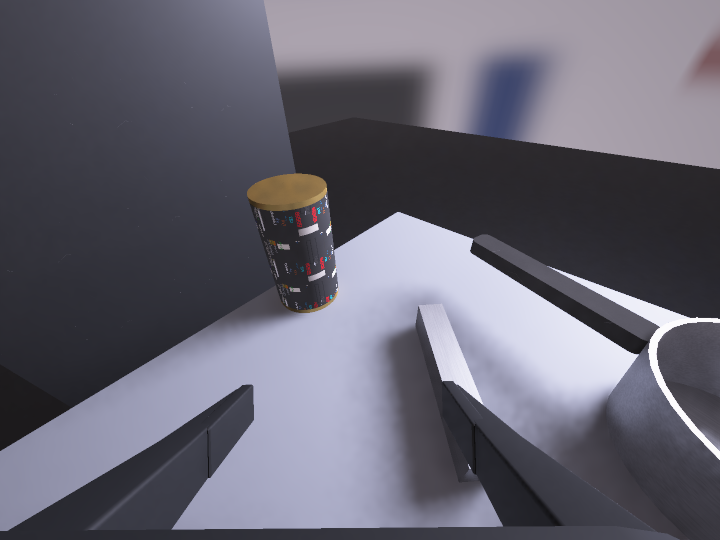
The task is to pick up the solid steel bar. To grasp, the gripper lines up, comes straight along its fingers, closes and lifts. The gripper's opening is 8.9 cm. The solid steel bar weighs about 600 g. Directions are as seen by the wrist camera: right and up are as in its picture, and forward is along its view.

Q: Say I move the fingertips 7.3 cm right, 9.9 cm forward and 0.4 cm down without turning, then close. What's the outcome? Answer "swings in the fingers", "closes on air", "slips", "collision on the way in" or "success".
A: success

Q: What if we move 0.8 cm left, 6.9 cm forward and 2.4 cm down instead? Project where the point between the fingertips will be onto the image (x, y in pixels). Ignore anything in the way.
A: [340, 387]

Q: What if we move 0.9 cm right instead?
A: [365, 400]
